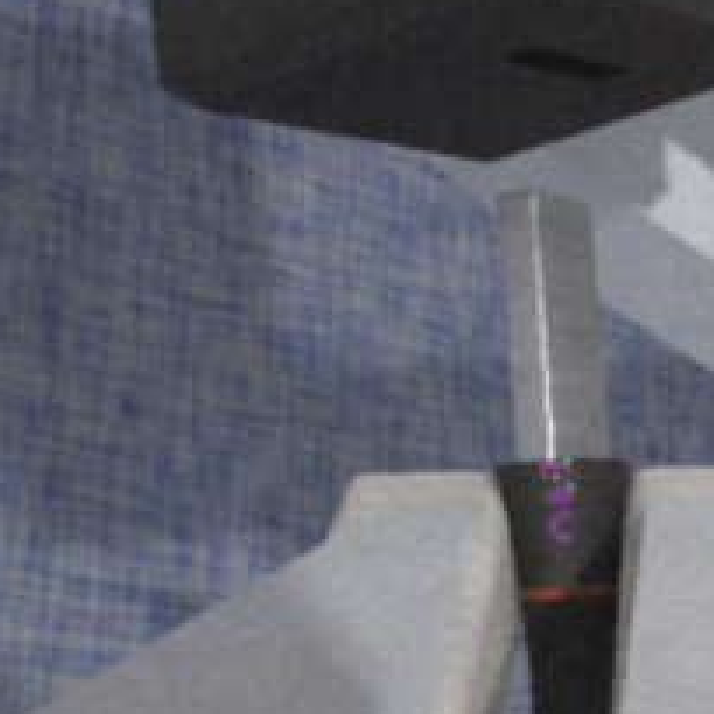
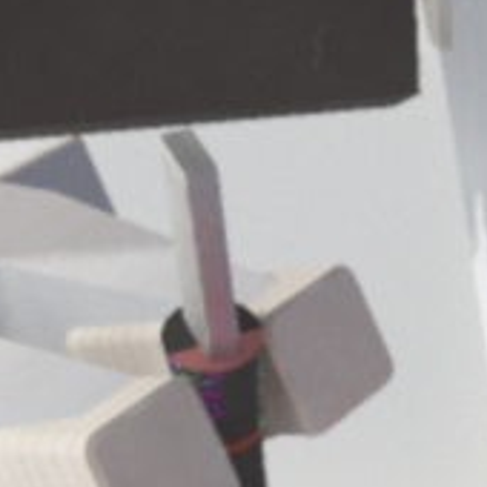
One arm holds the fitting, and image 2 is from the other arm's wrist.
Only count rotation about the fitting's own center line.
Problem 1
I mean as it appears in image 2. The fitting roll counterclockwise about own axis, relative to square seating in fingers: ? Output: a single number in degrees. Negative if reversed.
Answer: -24.5

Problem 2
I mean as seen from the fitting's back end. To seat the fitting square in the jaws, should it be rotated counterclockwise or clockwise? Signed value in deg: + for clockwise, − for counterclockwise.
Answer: 24.5

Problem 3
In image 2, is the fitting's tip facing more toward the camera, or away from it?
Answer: toward

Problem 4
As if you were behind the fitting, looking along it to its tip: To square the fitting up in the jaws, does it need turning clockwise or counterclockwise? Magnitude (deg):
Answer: clockwise, 24.5°

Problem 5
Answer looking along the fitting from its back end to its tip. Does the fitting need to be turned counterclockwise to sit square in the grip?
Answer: no
